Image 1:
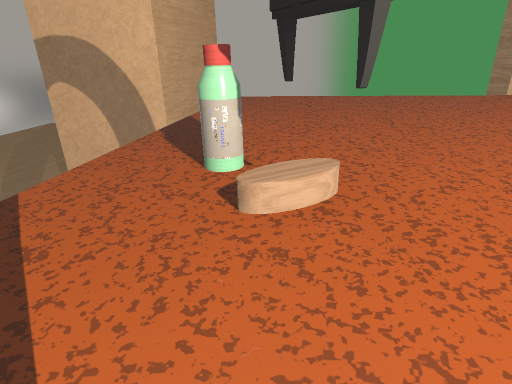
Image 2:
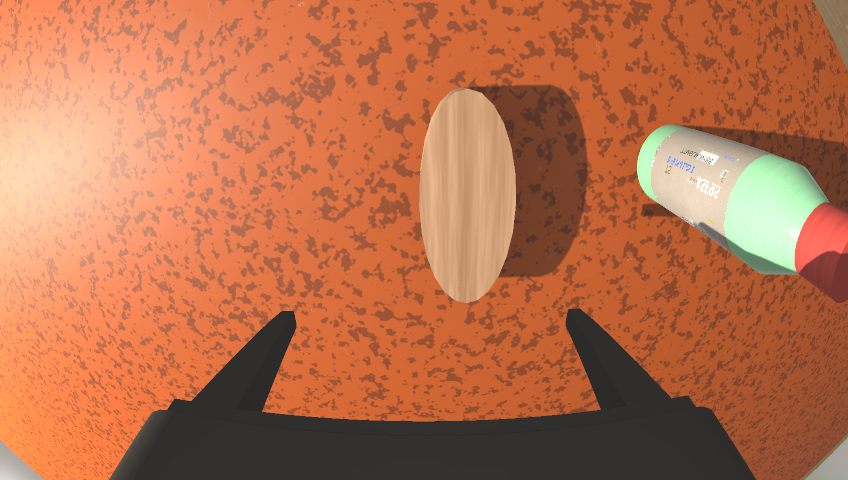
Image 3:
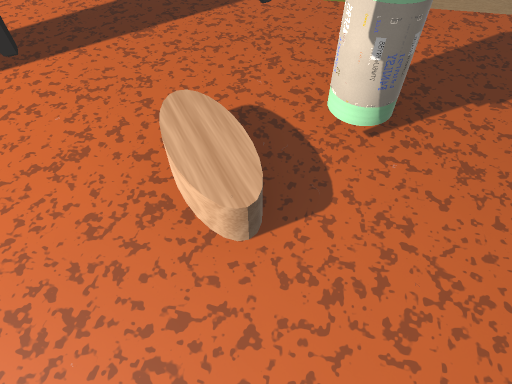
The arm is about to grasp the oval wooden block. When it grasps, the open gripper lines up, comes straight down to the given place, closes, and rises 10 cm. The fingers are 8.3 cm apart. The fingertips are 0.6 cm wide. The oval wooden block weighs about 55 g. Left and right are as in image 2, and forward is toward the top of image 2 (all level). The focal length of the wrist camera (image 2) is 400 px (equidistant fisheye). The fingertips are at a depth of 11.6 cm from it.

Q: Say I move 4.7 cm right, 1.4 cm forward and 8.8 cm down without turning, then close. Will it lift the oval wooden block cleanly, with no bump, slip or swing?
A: No.
